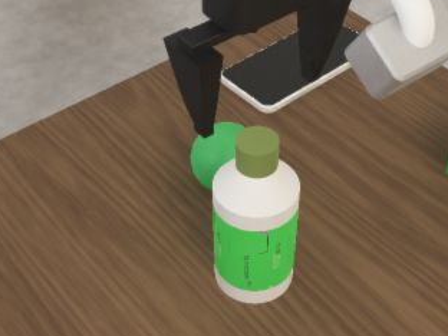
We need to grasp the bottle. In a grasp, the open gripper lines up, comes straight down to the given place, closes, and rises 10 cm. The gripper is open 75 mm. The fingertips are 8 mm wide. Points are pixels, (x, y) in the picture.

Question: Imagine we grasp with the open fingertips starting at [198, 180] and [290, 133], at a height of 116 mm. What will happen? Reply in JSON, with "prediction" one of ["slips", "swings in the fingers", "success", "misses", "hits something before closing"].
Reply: {"prediction": "success"}
